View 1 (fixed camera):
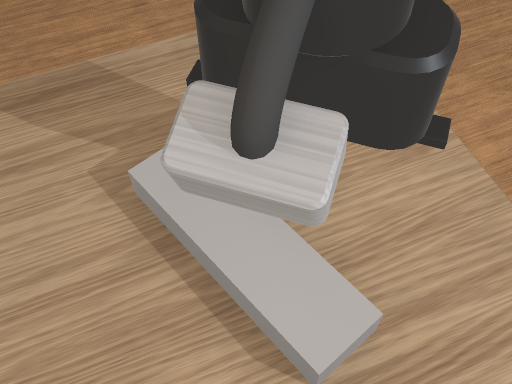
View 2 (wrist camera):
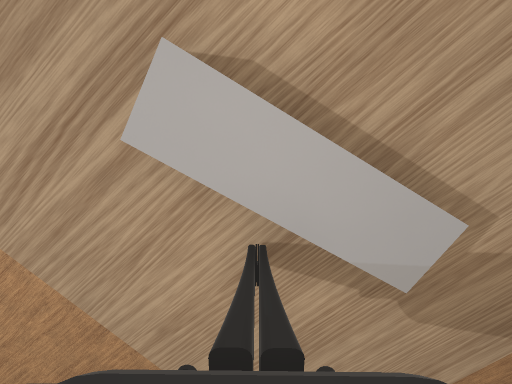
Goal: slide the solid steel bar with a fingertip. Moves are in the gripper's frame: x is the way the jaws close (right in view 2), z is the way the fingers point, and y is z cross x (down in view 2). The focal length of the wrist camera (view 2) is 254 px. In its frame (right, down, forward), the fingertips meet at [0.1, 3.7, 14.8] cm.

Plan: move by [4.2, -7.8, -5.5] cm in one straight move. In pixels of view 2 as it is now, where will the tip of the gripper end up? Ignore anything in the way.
[408, 120]

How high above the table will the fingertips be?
5.9 cm

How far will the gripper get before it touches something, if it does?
About 2.5 cm

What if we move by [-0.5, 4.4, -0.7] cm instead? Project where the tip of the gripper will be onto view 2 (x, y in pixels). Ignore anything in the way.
[248, 324]
